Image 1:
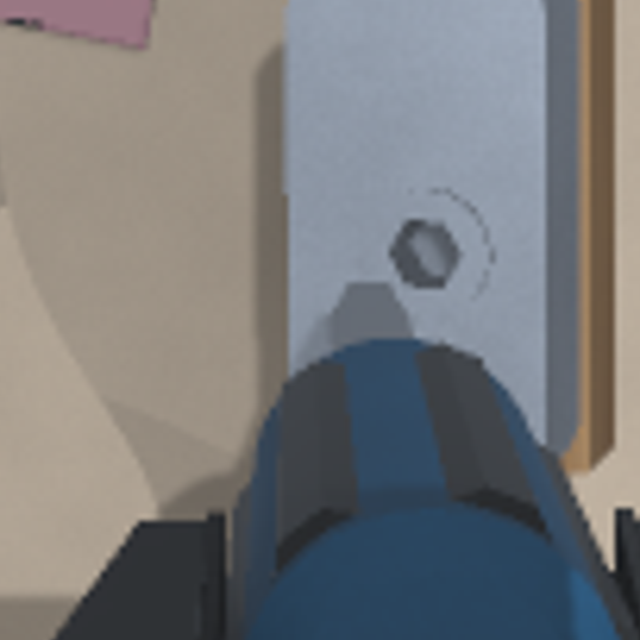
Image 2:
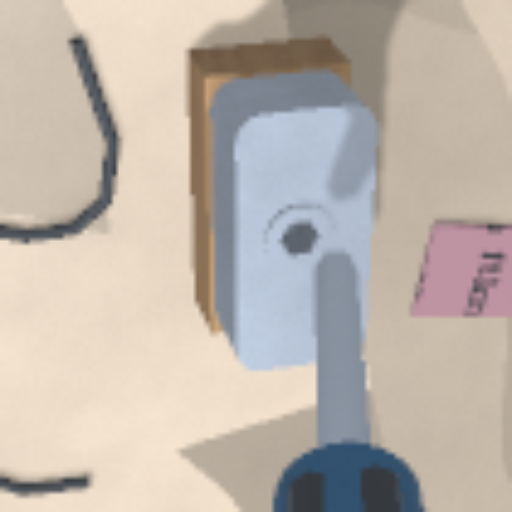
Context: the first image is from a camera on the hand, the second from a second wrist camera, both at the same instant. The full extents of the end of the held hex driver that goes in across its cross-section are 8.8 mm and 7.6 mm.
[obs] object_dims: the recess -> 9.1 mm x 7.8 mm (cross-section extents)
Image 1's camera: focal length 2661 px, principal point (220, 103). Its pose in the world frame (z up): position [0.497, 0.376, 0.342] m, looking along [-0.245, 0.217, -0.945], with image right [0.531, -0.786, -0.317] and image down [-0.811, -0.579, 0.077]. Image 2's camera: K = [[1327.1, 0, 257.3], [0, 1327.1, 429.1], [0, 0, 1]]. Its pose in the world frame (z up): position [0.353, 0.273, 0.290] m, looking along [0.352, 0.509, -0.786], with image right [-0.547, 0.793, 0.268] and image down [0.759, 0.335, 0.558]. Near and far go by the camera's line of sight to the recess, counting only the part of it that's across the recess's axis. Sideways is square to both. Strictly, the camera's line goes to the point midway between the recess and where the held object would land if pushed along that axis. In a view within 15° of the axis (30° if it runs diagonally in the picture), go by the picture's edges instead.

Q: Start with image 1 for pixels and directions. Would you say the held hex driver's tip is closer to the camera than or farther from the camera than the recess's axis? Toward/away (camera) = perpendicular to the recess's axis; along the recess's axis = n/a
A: Farther
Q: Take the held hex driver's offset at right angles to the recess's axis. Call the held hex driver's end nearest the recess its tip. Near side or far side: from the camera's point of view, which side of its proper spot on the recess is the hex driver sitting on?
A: Far side
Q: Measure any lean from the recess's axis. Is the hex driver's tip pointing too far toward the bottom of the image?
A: No
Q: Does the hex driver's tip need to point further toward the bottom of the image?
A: Yes
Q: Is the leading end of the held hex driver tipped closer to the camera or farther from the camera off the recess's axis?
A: Farther
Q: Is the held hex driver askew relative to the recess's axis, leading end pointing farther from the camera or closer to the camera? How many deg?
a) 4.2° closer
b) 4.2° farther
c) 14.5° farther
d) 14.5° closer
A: c
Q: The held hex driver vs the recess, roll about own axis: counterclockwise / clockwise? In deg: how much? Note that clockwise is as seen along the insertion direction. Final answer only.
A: 0.0°
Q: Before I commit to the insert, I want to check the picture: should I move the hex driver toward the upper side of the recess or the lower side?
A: Move it toward the upper side in the picture.
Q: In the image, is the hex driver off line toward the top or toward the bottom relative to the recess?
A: Toward the bottom
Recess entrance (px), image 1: (424, 254)
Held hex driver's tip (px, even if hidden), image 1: (368, 316)
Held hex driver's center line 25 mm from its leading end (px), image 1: (375, 358)
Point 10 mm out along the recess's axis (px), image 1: (403, 265)
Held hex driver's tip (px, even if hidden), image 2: (335, 267)
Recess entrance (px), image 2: (299, 238)
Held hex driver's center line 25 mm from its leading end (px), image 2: (338, 329)
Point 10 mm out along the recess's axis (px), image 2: (313, 259)
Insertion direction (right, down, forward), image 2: [-0.27, -0.56, 0.79]
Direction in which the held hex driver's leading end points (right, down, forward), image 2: [0.02, -0.57, 0.82]
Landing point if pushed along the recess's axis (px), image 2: (304, 221)
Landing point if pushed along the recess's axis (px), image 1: (417, 288)
